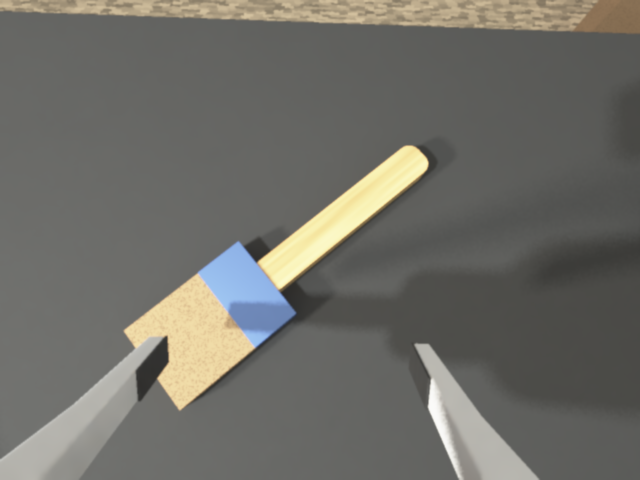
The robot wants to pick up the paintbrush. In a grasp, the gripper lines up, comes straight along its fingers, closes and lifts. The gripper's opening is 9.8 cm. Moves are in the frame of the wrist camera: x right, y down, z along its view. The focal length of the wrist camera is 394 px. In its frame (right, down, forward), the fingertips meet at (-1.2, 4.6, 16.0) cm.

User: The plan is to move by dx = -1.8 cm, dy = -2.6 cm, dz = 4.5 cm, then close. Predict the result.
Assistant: It's held firmly, and lifts cleanly.
